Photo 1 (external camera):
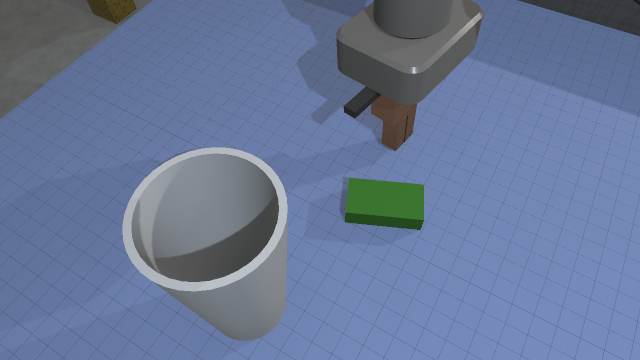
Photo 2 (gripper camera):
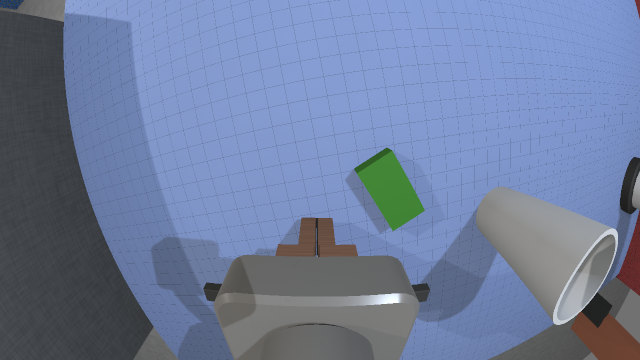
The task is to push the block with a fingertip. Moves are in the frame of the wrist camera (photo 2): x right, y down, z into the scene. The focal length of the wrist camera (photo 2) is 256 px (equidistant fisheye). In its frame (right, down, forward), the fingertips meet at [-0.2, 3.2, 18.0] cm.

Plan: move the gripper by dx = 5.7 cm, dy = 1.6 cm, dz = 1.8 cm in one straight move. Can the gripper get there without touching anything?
No.

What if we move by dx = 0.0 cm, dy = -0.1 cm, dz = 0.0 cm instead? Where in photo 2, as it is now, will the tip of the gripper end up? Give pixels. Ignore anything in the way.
[316, 223]
